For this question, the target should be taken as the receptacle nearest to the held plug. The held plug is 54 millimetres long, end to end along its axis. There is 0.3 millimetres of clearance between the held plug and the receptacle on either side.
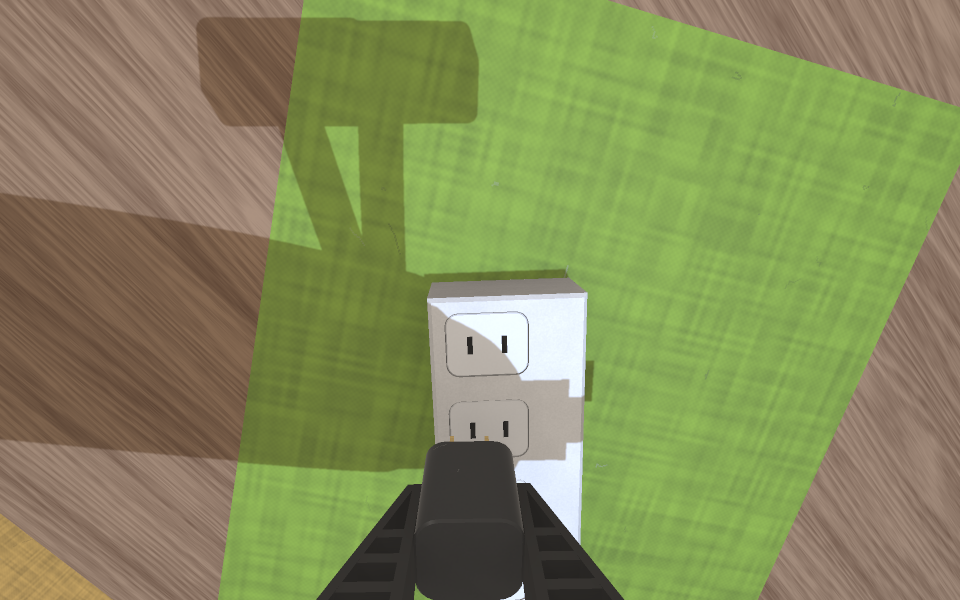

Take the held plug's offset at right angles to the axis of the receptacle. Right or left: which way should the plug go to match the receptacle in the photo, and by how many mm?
Right, 8.0 mm

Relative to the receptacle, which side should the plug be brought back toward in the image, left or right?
Right

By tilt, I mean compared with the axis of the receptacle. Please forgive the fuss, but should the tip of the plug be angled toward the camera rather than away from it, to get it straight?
No

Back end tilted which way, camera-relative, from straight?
Away from the camera.

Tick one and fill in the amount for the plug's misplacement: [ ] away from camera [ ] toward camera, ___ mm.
Away from camera, 1.1 mm
